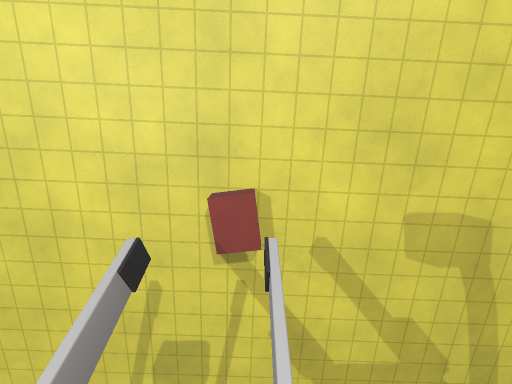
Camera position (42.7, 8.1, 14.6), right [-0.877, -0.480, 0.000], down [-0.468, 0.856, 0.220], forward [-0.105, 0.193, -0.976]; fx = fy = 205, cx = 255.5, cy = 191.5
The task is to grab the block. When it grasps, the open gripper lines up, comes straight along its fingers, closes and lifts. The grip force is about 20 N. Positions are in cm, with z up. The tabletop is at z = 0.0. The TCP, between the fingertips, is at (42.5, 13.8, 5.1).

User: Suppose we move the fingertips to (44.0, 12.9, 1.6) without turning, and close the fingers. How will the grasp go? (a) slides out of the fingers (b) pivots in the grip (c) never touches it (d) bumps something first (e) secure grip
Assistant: d

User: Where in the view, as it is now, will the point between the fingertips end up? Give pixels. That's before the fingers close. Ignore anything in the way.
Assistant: (204, 201)

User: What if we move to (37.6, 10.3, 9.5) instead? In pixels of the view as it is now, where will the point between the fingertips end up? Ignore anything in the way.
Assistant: (372, 299)

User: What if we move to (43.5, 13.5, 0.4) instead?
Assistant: (211, 207)

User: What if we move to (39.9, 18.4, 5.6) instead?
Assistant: (209, 342)

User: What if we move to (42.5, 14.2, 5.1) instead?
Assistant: (201, 254)

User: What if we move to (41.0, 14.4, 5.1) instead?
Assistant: (226, 270)

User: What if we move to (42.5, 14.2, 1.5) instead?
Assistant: (215, 226)
